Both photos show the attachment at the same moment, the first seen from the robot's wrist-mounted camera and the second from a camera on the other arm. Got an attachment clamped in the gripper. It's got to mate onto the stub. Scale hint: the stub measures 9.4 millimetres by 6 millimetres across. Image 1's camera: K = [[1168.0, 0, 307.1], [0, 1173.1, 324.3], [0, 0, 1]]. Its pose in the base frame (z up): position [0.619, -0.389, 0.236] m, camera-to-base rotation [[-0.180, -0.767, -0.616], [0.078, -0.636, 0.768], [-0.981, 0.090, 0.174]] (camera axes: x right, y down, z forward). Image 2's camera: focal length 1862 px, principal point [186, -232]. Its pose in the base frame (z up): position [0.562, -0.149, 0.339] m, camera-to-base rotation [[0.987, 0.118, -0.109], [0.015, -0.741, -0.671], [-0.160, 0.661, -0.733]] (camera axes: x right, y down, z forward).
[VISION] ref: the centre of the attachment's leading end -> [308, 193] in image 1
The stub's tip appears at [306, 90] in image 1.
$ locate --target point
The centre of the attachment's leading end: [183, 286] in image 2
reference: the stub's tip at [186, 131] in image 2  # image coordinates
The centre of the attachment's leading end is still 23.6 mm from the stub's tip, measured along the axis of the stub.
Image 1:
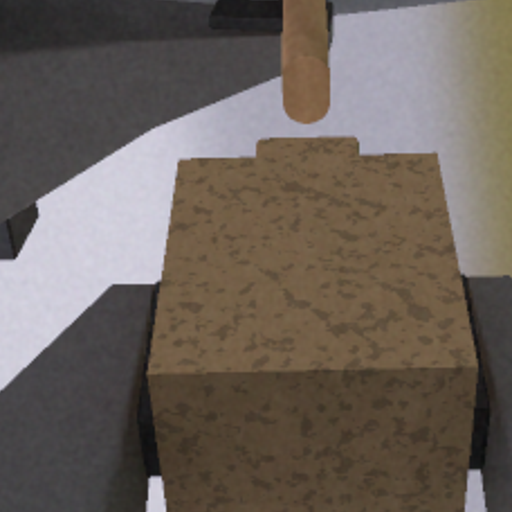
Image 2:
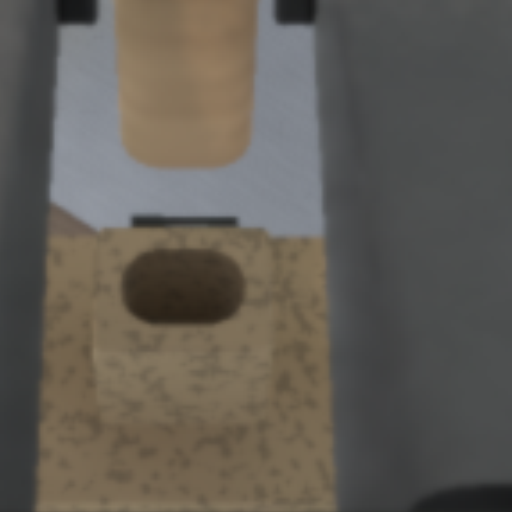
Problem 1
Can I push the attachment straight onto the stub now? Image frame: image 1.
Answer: Yes. It's lined up and straight, so guide it straight on.
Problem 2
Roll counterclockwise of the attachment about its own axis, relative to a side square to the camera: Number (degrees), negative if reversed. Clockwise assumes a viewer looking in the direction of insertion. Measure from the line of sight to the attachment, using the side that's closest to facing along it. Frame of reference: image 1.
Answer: 0
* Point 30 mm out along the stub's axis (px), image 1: [309, 224]
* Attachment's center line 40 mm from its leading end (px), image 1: [314, 451]
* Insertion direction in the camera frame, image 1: [-0.01, -0.62, 0.78]
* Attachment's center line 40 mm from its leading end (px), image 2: [183, 480]
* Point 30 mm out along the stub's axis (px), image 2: [186, 322]
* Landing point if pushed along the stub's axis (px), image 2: [182, 131]
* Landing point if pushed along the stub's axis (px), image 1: [306, 92]
